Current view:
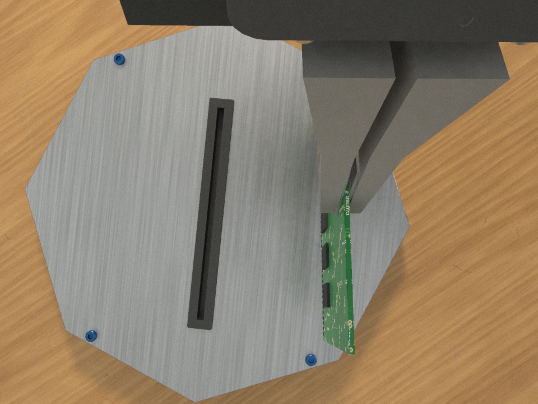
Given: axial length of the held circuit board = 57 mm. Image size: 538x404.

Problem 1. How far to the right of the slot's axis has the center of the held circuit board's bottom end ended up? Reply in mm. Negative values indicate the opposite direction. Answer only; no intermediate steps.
49.0

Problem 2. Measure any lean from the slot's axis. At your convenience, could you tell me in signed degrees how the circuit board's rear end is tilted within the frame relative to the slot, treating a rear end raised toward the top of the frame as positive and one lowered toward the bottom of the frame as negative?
+13°

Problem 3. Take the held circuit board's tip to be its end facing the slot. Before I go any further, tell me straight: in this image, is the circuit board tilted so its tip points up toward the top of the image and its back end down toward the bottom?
No

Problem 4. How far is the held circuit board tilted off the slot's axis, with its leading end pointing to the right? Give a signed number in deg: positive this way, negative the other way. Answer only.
-2

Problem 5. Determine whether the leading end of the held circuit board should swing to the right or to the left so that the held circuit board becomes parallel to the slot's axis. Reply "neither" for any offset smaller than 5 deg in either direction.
neither

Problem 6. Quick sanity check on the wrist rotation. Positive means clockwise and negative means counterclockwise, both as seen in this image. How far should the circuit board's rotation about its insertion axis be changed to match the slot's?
5°

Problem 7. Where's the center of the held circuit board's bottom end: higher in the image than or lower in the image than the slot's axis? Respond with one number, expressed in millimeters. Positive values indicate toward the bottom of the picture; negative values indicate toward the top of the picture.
3.0

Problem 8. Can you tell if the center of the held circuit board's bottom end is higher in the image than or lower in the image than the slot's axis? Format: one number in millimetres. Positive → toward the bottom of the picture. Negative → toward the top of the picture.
3.0
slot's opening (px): (210, 213)
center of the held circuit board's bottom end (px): (322, 220)
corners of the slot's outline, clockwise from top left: (217, 109), (224, 110), (203, 318), (196, 317)
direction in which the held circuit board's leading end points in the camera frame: [0.00, 0.24, 0.97]
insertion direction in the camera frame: [0.03, 0.02, 1.00]
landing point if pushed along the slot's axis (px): (319, 220)
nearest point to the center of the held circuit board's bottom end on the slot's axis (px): (204, 213)
